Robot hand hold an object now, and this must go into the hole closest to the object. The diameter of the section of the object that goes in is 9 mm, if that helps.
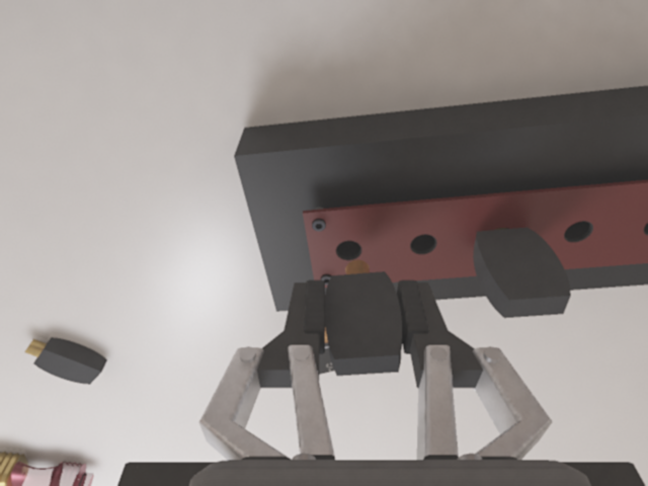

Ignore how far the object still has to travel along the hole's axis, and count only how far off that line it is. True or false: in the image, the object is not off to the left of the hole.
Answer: True
